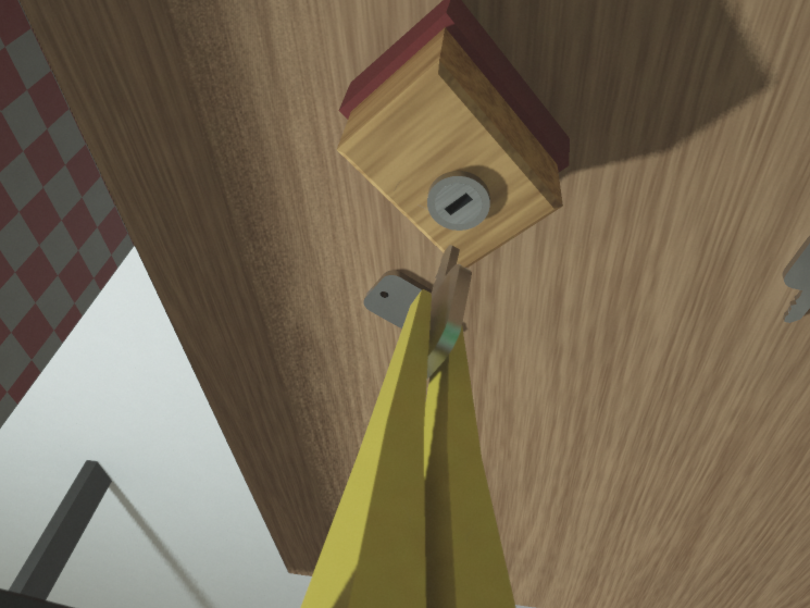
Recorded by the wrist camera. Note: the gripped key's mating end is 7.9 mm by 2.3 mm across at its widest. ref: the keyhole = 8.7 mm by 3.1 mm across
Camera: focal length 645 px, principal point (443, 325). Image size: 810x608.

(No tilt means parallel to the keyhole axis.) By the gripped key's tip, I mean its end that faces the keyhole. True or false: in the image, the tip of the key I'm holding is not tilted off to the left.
True
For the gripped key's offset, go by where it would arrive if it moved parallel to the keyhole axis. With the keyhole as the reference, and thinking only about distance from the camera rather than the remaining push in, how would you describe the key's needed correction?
Further from the camera
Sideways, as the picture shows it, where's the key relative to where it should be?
Too far left
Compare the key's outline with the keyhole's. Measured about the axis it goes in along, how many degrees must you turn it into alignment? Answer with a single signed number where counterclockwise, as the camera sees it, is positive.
-19.2 degrees
